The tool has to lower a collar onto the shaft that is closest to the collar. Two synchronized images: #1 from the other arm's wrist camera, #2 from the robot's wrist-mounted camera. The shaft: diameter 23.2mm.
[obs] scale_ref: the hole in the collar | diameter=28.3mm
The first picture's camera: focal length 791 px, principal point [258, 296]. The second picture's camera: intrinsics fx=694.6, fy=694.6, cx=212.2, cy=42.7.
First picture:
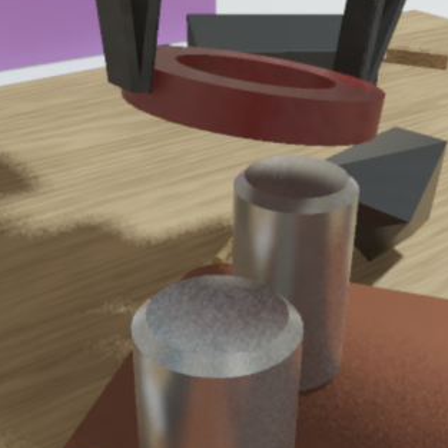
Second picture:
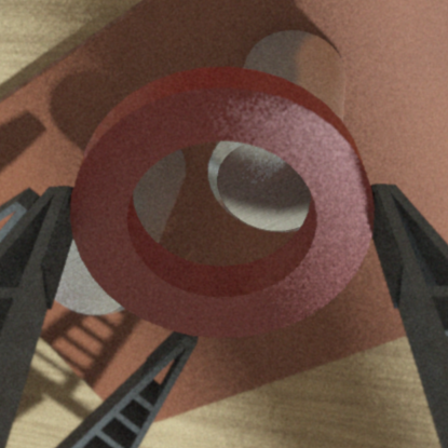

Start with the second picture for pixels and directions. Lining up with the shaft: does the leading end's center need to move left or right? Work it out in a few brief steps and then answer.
Leading end at [221, 195], shaft at [270, 187]
Gap along the axis ≈ 11.5 mm
Pushed straight on, it lands at [234, 154]
Its miss has a component of 43.2 px left
Scale that way ≈ 5.78 px/mm
Offset = 43.2 / 5.78 = 7.5 mm
=> right
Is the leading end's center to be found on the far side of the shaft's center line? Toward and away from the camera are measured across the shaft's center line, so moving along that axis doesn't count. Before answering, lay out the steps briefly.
The second picture: leading end at [221, 195], shaft at [270, 187]
The first picture: leading end at [250, 111], shaft at [296, 175]
Let g be the gap along the axis, d the offset away from the second picture's camera, and s the offset to the right in the second picture
s ≈ -7.5 mm
In the second picture it looks 3.0 mm out along the axis: 0.61 g + 0.79 d + 0.04 s = 3.0
In the first picture it looks 10.7 mm out along the axis: 0.92 g - 0.35 d + 0.2 s = 10.7
Solving: g = 11.5 mm, d = -4.7 mm
=> no
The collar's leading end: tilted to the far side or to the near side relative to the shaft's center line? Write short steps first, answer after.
Leading end at [221, 195]
10 mm back along its center line: [221, 235]
If it were straight, that would be at [208, 237]
The difference has a component of 4.3 px to the near side
At about 5.25 px/mm, that's 4.3 / 5.25 = 0.8 mm
Its tail end leans asin(0.8 / 10) = 5° that way, so its leading end points to the far side
=> far side
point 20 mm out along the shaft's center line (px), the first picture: [303, 66]
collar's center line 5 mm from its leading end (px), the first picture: [254, 83]
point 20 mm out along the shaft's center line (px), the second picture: [253, 268]
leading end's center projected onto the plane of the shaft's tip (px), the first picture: [248, 172]
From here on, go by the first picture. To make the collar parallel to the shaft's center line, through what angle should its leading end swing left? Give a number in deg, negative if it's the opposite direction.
-7
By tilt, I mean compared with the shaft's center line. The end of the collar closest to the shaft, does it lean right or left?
It leans left.
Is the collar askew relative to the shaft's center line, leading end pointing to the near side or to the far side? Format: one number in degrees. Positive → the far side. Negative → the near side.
-9
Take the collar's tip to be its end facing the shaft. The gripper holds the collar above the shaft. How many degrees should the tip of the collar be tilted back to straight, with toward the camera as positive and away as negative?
-9°
